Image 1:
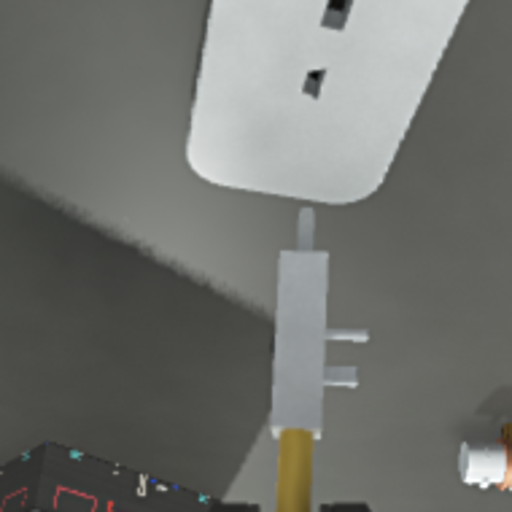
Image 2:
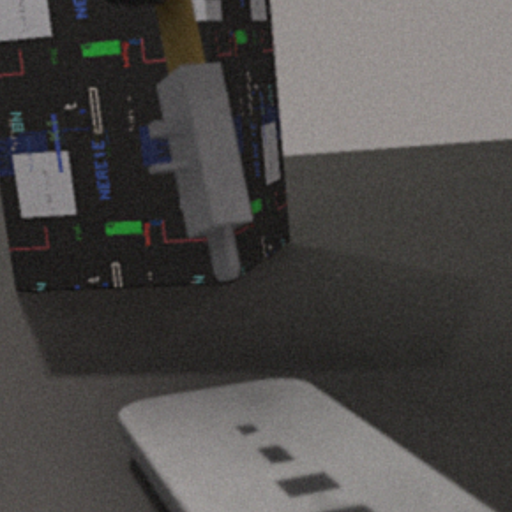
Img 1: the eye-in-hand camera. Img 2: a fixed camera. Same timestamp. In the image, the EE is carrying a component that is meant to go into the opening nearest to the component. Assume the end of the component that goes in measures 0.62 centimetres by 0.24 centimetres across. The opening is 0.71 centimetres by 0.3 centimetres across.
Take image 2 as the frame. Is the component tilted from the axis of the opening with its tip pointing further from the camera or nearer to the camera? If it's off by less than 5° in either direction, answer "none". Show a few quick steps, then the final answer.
If it were straight, the component would be seen about 80° from end-on
It's seen about 95° from end-on
Its rear end leans 95 - 80 = 15° further from the camera, so its tip points nearer to the camera
So: nearer
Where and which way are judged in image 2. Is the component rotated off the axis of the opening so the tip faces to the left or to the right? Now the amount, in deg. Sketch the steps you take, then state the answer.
Tip at (230, 278)
30 mm back along its center line: (193, 102)
If it were straight, that would be at (212, 94)
The difference has a component of 19.3 px to the left
At about 6.11 px/mm, that's 19.3 / 6.11 = 3.2 mm
Its rear end leans asin(3.2 / 30) = 6° that way, so its tip points to the right
So: 6° right
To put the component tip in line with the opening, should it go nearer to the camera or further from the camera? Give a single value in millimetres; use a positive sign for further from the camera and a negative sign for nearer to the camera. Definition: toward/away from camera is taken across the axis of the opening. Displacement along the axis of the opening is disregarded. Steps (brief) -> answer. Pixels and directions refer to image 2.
Image 2: tip at (230, 278), opening at (247, 428)
Image 1: tip at (306, 212), opening at (313, 83)
Let g be the gap along the axis, d the offset away from image 2's camera, and s the offset to the right in image 2
s ≈ -0.4 mm
In image 2 it looks 25.3 mm out along the axis: 0.96 g + 0.29 d = 25.3
In image 1 it looks -0.8 mm across the axis (right is positive): -0.46 d - 0.89 s = -0.8
Solving: g = 25.6 mm, d = 2.5 mm
So: -2.5
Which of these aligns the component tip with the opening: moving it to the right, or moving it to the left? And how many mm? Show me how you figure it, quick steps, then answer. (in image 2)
Tip at (230, 278), opening at (247, 428)
Gap along the axis ≈ 25.7 mm
Pushed straight in, it lands at (245, 424)
Its miss has a component of 2.5 px to the left
Scale that way ≈ 5.77 px/mm
Offset = 2.5 / 5.77 = 0.4 mm
So: 0.4 mm right
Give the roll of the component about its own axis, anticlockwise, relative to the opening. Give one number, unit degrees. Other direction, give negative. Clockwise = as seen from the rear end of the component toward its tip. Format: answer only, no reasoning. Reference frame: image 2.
14
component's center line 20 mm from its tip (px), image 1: (301, 335)
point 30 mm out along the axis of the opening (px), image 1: (311, 224)
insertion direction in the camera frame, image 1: [0.01, -0.85, 0.52]
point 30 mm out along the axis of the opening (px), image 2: (230, 255)
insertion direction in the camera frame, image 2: [0.09, 0.95, 0.31]
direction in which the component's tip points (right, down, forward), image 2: [0.20, 0.98, 0.05]
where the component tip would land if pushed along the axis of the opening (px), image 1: (308, 94)
